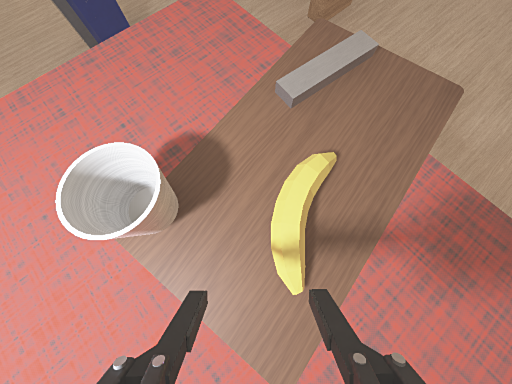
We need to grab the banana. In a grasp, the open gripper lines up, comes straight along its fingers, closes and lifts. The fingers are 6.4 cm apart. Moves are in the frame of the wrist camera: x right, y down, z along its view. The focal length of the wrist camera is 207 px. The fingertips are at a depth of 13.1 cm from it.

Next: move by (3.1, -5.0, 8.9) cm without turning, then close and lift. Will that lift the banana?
Yes

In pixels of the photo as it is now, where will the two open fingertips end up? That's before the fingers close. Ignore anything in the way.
(256, 207) and (316, 206)
